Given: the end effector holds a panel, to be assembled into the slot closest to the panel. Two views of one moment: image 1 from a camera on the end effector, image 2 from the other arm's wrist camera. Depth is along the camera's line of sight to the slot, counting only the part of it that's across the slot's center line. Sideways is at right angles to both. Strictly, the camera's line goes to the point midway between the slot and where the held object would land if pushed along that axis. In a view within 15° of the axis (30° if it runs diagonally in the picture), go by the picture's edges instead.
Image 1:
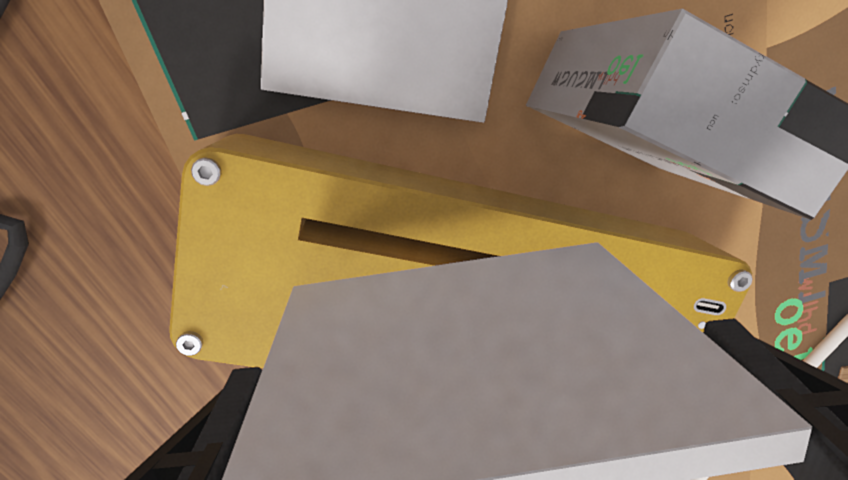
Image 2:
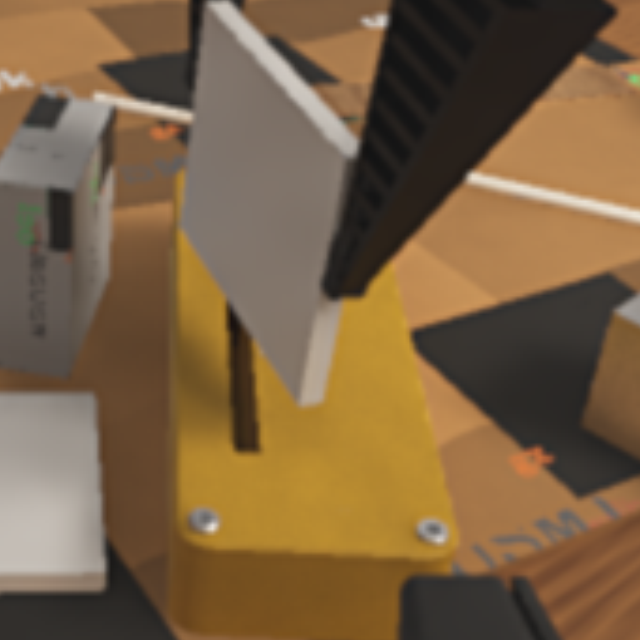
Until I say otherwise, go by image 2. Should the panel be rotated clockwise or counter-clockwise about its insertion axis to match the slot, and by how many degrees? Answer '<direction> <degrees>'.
clockwise 21

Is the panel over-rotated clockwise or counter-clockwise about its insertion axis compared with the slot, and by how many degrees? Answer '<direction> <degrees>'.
counter-clockwise 21

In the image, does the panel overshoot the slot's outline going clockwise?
No.

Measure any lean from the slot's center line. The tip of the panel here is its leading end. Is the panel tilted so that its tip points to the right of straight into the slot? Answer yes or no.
no

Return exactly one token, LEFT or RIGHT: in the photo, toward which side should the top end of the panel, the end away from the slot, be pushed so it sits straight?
LEFT

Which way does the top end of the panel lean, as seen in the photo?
Right
